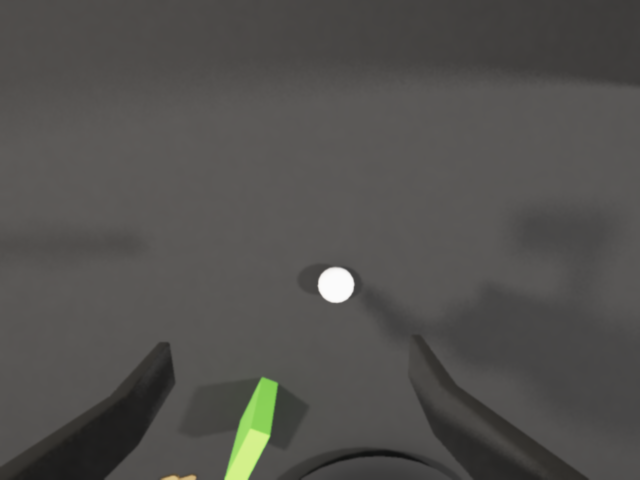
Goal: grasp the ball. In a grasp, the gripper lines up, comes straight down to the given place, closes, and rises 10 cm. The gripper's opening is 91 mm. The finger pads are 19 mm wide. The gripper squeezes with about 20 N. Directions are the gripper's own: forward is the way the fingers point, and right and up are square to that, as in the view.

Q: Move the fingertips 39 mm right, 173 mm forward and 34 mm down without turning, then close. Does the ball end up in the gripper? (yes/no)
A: yes
